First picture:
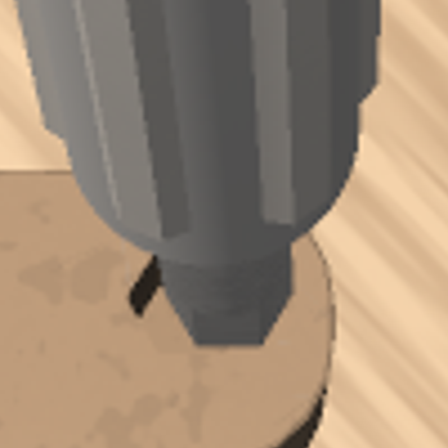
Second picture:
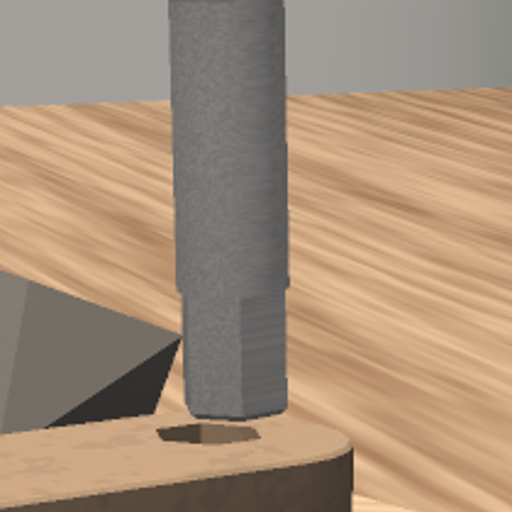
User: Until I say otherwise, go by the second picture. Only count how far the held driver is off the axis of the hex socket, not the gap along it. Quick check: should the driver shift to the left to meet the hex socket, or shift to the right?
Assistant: It should shift to the left.
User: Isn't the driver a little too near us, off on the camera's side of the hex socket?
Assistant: No
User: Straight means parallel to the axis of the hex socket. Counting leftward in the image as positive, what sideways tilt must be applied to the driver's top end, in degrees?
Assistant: -2°
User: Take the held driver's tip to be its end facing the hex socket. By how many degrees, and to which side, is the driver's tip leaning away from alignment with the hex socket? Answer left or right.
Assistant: 2 degrees, right
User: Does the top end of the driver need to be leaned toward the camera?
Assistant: No
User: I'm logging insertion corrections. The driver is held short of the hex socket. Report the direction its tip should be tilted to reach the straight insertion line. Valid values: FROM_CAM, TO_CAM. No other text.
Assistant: TO_CAM
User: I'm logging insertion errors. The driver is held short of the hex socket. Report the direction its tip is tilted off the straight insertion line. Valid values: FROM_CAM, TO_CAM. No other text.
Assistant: FROM_CAM
